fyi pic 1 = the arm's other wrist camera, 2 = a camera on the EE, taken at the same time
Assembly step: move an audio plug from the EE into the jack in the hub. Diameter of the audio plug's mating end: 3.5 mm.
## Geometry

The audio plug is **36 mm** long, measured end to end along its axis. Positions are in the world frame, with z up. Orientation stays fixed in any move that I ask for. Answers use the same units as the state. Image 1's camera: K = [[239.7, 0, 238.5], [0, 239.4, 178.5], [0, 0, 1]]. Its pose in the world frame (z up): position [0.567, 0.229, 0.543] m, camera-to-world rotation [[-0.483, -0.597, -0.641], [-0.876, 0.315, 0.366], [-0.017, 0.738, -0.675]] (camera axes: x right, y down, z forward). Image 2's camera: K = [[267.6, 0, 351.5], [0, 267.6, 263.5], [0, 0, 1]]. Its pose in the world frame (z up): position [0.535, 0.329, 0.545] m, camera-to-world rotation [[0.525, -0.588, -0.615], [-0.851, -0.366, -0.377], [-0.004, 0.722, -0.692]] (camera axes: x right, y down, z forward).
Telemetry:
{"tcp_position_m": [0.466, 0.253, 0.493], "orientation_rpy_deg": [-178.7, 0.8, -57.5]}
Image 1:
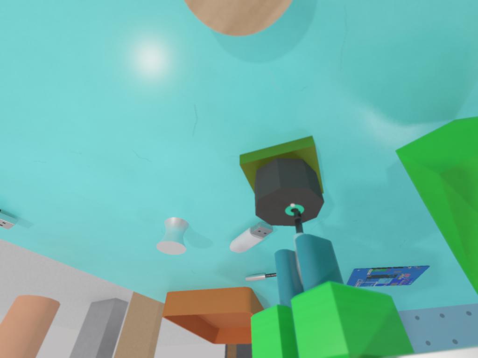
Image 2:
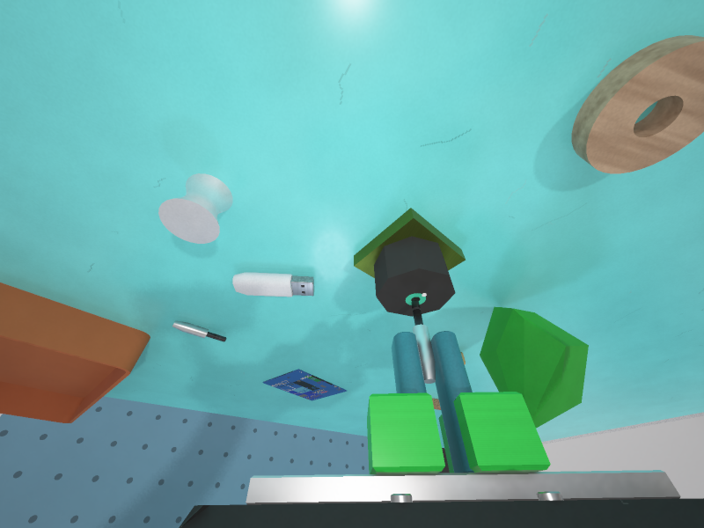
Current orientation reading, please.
[-178.7, 0.8, -57.5]
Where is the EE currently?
[0.466, 0.253, 0.493]
